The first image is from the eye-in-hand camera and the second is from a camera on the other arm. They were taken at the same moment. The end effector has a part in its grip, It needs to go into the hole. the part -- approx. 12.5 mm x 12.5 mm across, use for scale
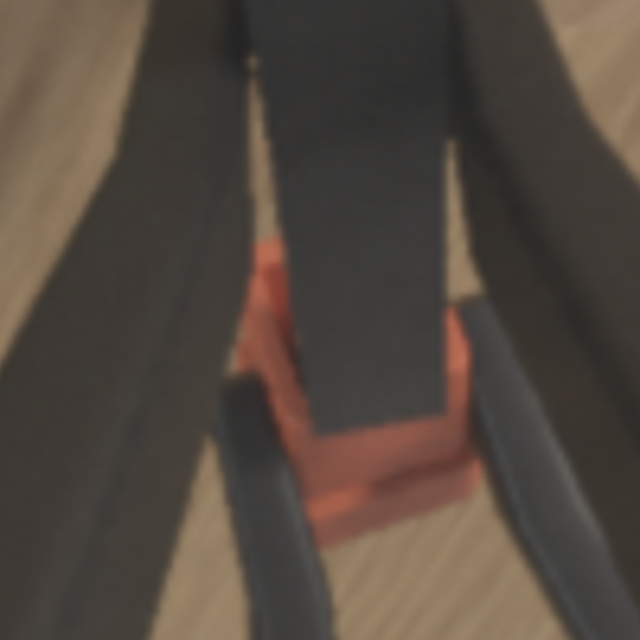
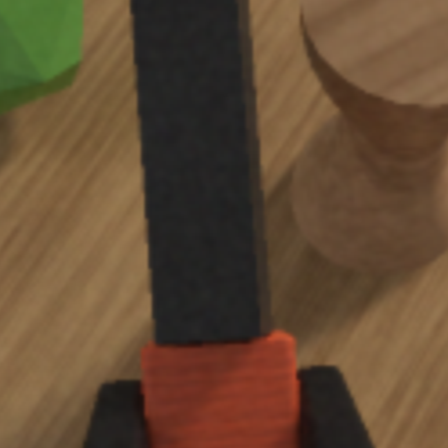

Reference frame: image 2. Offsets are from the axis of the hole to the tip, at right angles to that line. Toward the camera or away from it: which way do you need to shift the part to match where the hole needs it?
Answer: Away
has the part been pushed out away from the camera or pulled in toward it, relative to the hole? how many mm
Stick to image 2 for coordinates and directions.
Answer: pulled in toward the camera, 6.1 mm
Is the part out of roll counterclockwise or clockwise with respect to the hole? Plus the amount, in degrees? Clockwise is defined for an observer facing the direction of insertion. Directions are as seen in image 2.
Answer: clockwise, 9°
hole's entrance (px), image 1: [346, 305]
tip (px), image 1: [367, 363]
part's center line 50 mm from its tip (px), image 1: [346, 108]
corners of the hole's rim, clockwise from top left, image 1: [257, 266], [388, 222], [437, 347], [302, 393]
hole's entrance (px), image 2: [216, 338]
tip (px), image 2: [216, 339]
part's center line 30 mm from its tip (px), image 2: [198, 93]
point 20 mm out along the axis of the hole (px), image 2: [205, 181]
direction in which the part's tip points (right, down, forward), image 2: [0.07, 1.00, -0.01]
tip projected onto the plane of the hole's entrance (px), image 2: [216, 341]
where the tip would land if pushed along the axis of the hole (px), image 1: [367, 364]
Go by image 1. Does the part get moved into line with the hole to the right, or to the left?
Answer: left
